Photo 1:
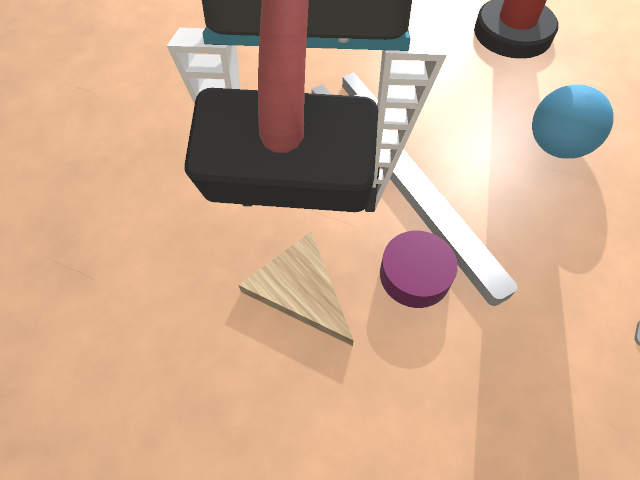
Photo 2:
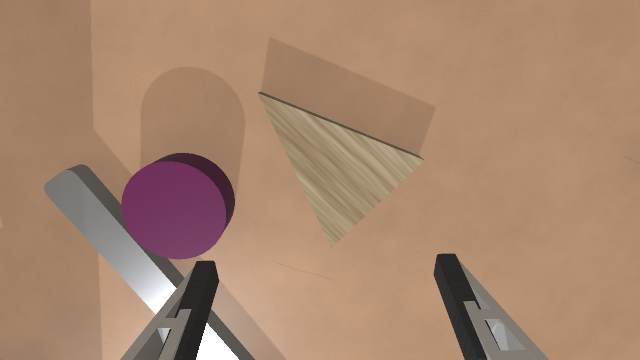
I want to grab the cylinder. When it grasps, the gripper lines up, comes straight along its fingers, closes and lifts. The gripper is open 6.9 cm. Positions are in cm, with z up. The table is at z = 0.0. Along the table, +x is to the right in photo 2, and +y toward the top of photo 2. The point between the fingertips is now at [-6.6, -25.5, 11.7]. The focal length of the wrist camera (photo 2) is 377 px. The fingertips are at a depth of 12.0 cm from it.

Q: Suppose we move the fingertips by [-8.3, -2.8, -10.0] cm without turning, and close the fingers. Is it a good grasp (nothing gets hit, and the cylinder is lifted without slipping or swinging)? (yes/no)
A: yes

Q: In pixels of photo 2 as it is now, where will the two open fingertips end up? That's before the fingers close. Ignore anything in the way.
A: [125, 228] and [241, 224]

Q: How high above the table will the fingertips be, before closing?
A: 1.7 cm

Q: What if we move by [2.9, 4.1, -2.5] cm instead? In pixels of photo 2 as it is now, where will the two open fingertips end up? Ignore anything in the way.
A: [308, 130] and [504, 124]

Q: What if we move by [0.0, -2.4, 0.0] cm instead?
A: [222, 335] and [428, 329]

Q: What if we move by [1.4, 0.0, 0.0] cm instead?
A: [261, 270] and [479, 264]
